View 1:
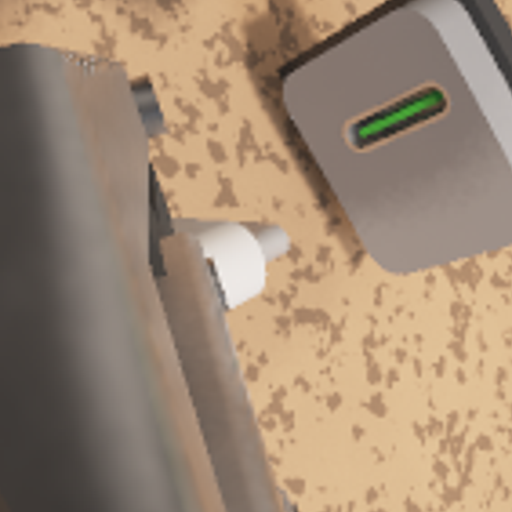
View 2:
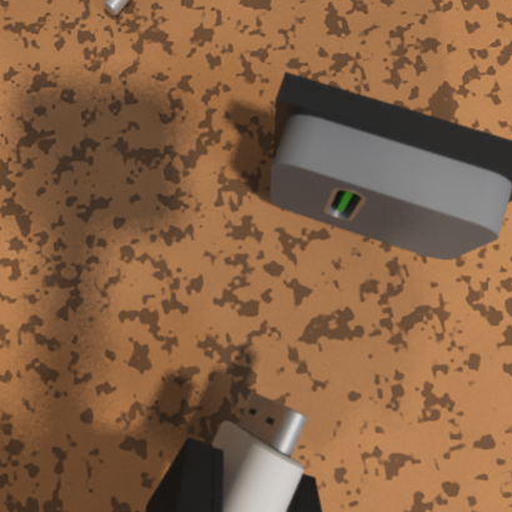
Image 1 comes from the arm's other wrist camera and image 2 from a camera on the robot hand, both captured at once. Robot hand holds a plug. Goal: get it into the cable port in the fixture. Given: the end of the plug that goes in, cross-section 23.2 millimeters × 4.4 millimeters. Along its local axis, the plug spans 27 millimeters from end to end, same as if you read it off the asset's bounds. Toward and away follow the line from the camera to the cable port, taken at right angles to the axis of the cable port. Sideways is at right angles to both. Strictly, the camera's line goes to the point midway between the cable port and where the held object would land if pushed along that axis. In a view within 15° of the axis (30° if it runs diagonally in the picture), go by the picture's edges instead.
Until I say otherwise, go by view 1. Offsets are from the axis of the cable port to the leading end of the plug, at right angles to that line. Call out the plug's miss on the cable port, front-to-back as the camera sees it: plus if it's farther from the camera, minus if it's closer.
+1 mm

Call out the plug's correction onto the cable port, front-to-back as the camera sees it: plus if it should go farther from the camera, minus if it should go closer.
-1 mm

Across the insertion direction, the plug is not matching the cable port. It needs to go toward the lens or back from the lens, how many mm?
Toward the lens, 1 mm.

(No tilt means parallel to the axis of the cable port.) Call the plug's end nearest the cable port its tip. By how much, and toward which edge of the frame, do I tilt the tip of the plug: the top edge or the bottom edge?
6° toward the top edge

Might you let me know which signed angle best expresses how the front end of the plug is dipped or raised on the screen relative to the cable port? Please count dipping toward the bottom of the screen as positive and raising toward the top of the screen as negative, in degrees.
+6°

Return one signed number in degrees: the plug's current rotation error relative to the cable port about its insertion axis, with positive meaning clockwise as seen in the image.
19

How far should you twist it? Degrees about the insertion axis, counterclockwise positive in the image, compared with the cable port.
+19

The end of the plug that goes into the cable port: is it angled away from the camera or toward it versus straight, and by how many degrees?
Away from the camera, 7°
